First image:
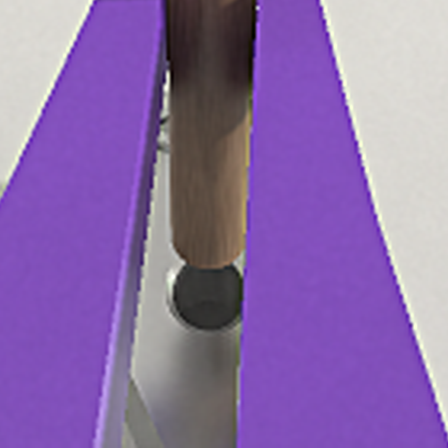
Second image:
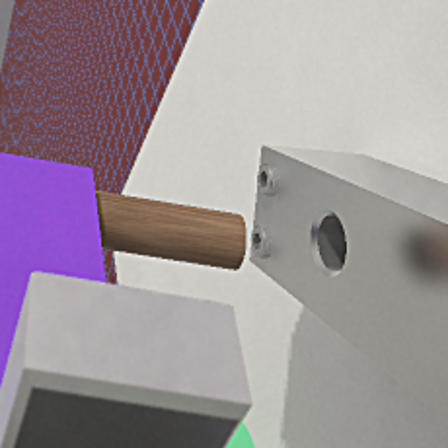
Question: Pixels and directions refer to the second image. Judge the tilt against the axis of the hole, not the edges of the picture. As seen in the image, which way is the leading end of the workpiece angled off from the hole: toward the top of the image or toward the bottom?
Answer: bottom

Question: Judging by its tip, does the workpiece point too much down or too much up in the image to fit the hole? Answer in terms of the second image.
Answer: down

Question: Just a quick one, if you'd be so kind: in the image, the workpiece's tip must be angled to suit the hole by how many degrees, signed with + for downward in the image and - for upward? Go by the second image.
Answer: -5°

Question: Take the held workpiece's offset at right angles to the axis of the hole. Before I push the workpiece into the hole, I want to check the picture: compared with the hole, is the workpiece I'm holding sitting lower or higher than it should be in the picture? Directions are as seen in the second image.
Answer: lower

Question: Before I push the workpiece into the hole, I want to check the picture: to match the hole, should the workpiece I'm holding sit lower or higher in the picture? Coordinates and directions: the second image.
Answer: higher

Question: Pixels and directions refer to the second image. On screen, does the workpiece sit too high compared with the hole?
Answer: No

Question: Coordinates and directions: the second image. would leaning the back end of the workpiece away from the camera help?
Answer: no

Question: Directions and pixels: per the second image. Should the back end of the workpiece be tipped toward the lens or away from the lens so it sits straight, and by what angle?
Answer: Toward the lens, 5°

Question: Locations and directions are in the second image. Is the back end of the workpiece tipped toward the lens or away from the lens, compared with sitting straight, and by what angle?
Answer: Away from the lens, 5°

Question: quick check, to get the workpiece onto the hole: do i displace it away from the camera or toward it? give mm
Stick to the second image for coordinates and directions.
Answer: away from the camera, 0.6 mm

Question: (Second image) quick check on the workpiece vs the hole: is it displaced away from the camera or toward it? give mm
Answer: toward the camera, 0.6 mm

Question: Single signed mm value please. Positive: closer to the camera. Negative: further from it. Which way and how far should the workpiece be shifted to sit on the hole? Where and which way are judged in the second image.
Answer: -0.6
